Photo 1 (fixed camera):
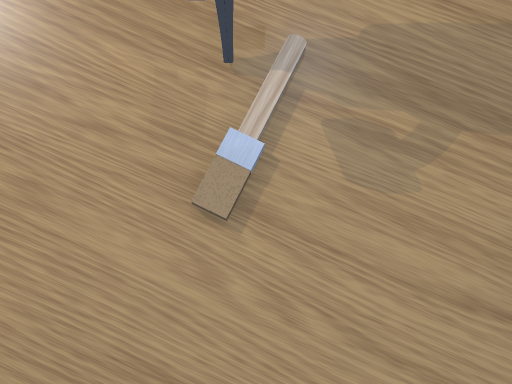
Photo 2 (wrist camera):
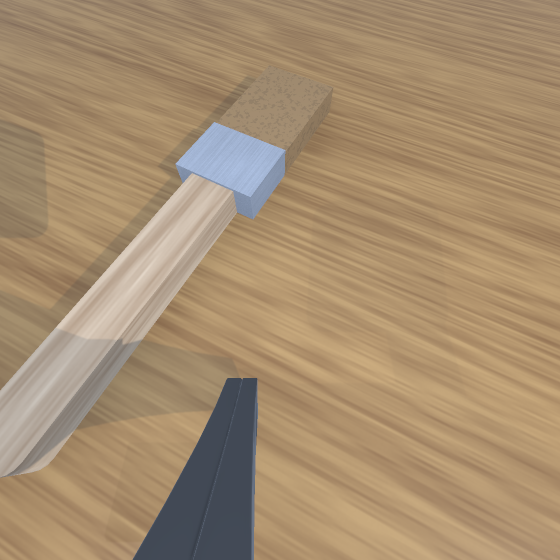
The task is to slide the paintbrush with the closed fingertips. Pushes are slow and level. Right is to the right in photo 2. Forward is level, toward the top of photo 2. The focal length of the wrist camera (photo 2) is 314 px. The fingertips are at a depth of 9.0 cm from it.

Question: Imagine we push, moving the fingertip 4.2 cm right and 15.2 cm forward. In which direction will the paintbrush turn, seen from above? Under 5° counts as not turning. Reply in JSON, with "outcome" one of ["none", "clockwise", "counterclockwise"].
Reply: {"outcome": "none"}
